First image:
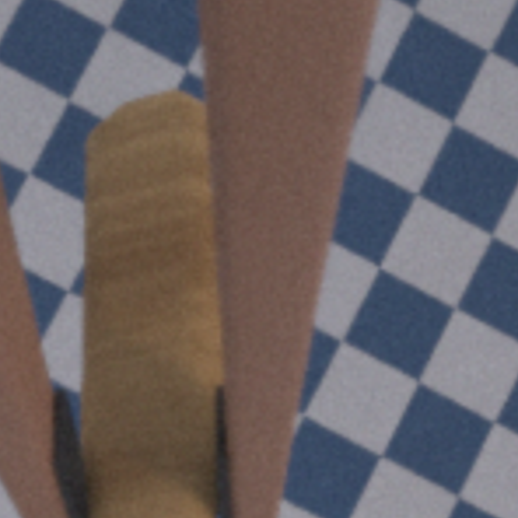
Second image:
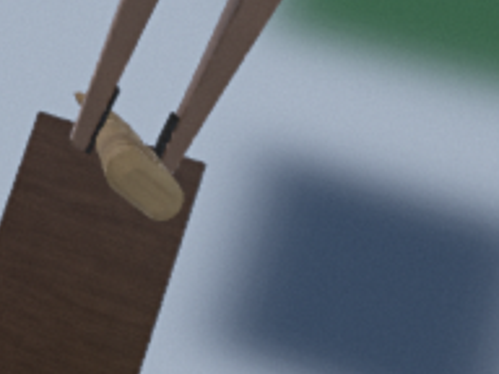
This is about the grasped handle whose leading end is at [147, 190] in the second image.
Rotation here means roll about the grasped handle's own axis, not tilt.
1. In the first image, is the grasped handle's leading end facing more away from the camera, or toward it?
Away
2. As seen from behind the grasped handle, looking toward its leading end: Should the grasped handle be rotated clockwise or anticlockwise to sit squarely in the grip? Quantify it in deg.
Clockwise, 14°
